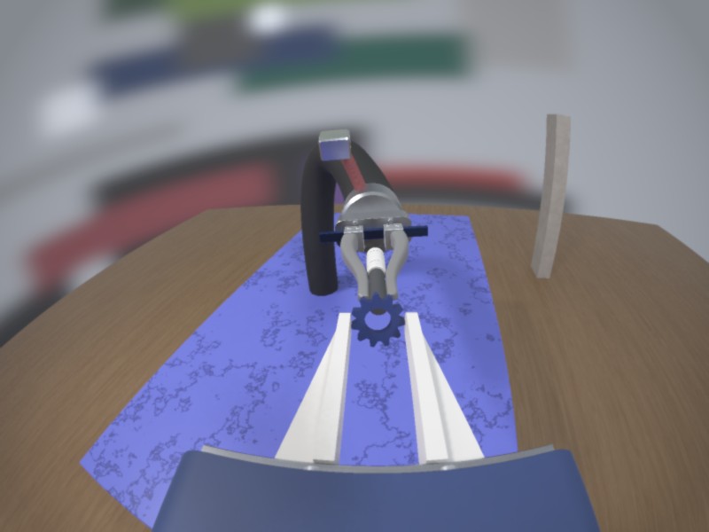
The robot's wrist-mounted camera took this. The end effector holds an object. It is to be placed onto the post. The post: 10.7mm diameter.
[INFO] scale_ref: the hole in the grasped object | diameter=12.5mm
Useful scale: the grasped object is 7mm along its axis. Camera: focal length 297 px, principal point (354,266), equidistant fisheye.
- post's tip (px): (378,308)
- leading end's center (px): (377,317)
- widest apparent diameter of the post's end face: 16 px
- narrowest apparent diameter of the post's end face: 13 px
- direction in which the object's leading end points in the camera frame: [0.04, -0.09, 1.00]
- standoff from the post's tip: 26 mm
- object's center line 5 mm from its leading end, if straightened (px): (377,323)
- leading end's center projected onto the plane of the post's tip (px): (376,290)
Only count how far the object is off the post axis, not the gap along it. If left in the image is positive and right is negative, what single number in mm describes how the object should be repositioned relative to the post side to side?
-1 mm
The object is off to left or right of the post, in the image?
Left
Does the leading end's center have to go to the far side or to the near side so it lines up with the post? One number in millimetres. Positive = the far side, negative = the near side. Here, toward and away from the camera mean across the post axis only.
12
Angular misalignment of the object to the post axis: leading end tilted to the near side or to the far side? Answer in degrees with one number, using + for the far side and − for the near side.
20
